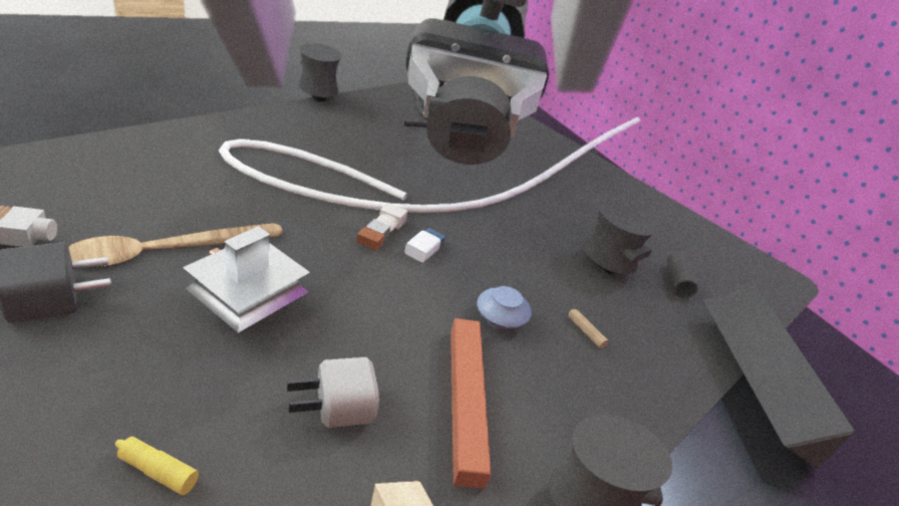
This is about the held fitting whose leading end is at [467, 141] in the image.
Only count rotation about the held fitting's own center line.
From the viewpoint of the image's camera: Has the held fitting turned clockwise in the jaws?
No
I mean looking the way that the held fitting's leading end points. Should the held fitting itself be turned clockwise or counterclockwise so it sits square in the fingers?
Counterclockwise
